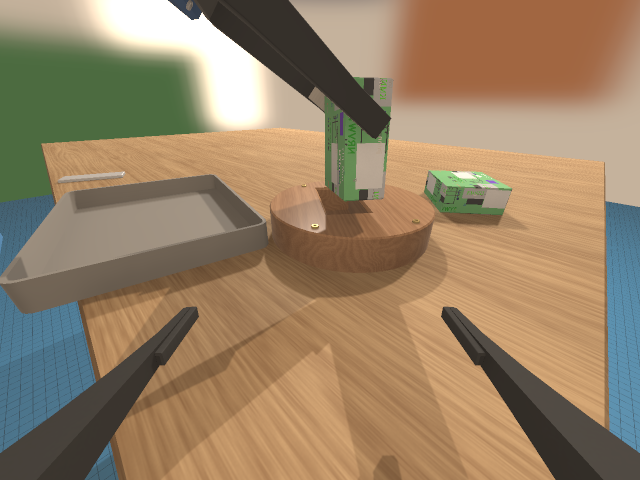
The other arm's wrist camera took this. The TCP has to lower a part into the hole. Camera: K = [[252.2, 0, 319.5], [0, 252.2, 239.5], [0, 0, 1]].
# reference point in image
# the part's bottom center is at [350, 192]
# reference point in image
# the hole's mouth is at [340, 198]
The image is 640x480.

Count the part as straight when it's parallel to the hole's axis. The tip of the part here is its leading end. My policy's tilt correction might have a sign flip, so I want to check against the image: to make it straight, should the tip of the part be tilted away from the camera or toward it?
The tip should be tilted away from the camera.

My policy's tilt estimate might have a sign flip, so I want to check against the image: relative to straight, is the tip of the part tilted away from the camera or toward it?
The tip is tilted toward the camera.

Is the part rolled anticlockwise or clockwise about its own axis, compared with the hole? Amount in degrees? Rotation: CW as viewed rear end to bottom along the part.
anticlockwise, 3 degrees

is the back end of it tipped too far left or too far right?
left

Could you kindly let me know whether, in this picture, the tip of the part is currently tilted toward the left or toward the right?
The tip is tilted toward the right.

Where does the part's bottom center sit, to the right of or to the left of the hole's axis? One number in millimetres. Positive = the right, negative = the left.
8

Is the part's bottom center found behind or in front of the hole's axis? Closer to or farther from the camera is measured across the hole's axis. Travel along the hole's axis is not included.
in front
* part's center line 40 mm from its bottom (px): [352, 134]
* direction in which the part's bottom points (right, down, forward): [0.01, 0.93, 0.37]
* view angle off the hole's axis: 71 degrees
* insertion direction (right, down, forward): [-0.01, 0.88, 0.48]
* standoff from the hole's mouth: 12 mm
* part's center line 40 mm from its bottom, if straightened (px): [354, 135]
